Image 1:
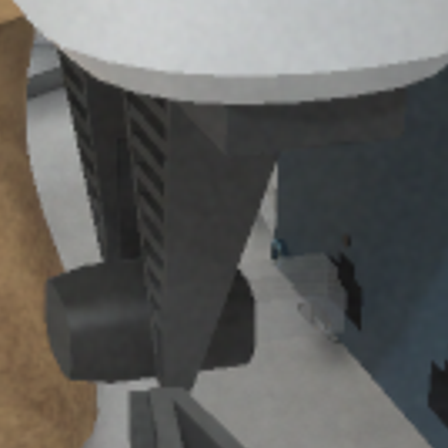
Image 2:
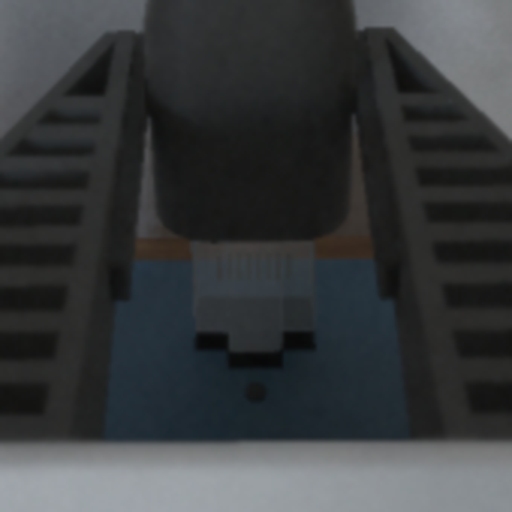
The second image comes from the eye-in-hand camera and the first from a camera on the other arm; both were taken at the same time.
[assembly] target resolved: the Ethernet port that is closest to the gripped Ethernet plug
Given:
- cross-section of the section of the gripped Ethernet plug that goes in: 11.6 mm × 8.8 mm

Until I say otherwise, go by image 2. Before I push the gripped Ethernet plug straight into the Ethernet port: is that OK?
Yes. It's lined up and straight, so push it straight in.
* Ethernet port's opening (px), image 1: [344, 291]
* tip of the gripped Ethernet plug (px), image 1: [330, 293]
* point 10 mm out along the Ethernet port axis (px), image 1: [281, 299]
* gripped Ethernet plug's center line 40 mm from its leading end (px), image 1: [71, 326]
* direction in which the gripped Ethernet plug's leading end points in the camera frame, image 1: [0.98, -0.11, 0.16]
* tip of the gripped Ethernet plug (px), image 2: [254, 307]
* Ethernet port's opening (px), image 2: [254, 323]
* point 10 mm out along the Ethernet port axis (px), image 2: [253, 249]
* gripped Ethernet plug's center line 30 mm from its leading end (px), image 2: [250, 63]
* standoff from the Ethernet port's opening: 2 mm
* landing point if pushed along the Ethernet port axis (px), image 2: [254, 324]
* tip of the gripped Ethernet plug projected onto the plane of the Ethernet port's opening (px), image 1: [344, 291]
